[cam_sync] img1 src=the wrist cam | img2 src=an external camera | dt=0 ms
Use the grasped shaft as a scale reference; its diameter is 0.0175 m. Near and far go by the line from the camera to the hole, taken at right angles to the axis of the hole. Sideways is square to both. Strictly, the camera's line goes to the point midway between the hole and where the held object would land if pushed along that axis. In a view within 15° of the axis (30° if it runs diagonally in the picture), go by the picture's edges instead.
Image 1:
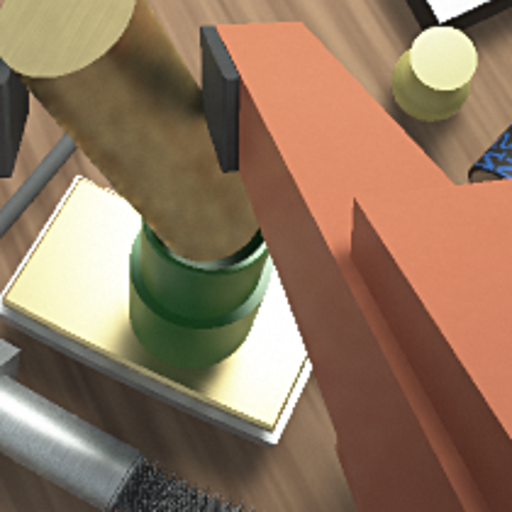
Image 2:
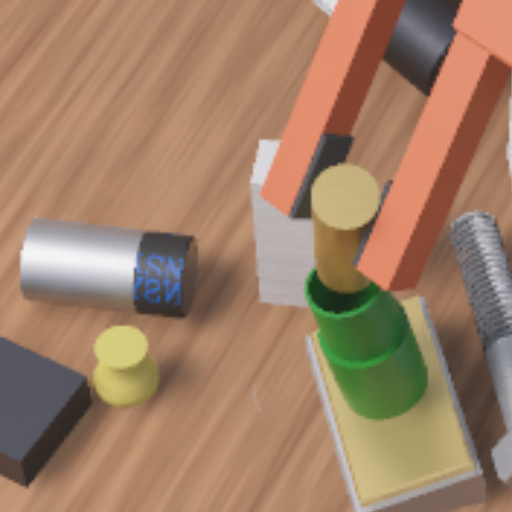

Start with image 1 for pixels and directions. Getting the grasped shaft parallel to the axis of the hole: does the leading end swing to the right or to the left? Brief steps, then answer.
Leading end at [210, 210]
50 mm back along its center line: [80, 35]
If it were straight, that would be at [241, 32]
The difference has a component of 159.7 px to the left
At about 8.72 px/mm, that's 159.7 / 8.72 = 18.3 mm
Its rear end leans asin(18.3 / 50) = 21° that way, so its leading end points to the right
So: Left
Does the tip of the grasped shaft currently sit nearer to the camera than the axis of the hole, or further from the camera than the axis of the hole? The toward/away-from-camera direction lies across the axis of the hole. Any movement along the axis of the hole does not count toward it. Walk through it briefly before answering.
Image 1: leading end at [210, 210], hole at [210, 212]
Image 2: leading end at [346, 262], hole at [343, 283]
Let g be the gap along the axis, d the offset away from image 1's camera, and s the offset to the right in image 1
s ≈ -0.1 mm
In image 1 it looks 0.3 mm out along the axis: 0.41 g + 0.91 d = 0.3
In image 2 it looks 4.8 mm out along the axis: 0.6 g - 0.16 d + 0.78 s = 4.8
Solving: g = 7.3 mm, d = -3.0 mm
So: Nearer
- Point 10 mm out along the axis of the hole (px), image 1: [215, 187]
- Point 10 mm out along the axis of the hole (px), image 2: [335, 263]
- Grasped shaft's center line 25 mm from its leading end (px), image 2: [346, 234]
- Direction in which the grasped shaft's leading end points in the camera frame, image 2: [-0.07, 0.27, 0.96]
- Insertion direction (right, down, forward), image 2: [0.17, 0.53, 0.83]
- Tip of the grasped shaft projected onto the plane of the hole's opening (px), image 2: [353, 277]
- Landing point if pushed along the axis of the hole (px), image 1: [206, 228]
